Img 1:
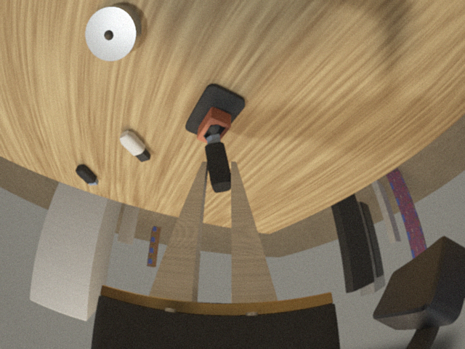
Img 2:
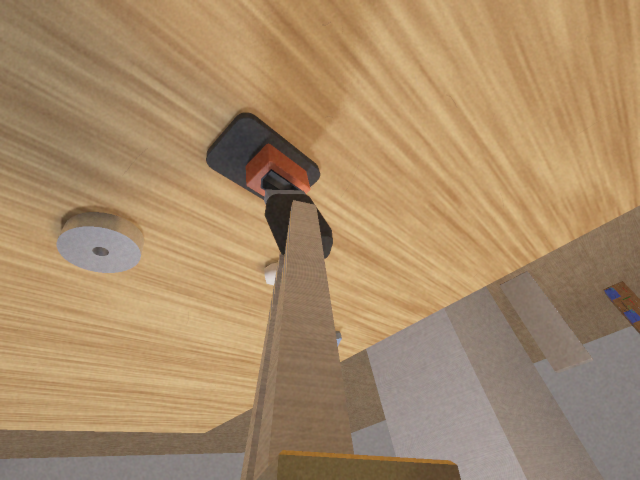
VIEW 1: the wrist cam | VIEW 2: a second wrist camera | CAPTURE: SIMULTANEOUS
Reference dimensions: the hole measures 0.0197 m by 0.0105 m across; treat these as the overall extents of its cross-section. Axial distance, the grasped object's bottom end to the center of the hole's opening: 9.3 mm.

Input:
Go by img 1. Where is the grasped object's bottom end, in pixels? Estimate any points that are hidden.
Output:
(213, 142)
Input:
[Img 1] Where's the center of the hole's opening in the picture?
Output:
(213, 133)
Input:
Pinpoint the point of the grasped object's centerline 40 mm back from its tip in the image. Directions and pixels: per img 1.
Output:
(222, 187)
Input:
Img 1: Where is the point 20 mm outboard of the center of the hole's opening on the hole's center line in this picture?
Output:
(211, 151)
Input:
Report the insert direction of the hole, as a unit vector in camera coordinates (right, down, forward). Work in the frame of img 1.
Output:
[0.00, -0.83, 0.56]
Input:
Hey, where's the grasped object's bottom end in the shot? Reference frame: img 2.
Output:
(283, 198)
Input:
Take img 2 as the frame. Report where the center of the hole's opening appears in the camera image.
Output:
(279, 187)
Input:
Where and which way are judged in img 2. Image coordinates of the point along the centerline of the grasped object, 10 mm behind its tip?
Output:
(289, 209)
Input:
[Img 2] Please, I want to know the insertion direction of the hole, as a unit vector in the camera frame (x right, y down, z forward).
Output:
[-0.17, -0.74, 0.66]
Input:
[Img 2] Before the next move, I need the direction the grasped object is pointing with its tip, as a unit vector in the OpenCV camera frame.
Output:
[-0.35, -0.59, 0.73]
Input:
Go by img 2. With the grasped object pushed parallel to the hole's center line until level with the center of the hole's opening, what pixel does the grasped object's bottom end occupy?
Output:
(281, 186)
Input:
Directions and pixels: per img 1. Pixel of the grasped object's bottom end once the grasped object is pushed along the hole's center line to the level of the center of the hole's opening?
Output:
(213, 134)
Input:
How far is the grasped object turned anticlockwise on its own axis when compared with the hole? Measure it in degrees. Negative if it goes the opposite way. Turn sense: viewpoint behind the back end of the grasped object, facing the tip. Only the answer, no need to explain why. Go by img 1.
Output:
31
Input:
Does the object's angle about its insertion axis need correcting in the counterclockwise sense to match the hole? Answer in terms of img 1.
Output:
No.
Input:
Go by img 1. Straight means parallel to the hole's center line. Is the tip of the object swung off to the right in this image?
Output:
No.
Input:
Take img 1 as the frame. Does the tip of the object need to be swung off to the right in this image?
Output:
Yes.
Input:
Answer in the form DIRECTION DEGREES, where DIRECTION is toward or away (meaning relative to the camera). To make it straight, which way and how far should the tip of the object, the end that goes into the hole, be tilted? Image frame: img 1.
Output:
away 7
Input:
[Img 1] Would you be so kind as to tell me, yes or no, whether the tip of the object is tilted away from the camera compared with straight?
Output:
No
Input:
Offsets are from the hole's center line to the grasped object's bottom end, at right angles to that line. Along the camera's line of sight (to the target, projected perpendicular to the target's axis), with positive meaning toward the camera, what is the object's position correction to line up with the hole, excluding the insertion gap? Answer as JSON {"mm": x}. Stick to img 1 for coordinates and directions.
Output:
{"mm": 1}
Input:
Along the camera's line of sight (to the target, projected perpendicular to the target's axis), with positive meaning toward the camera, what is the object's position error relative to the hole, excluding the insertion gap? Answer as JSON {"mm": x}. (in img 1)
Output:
{"mm": -1}
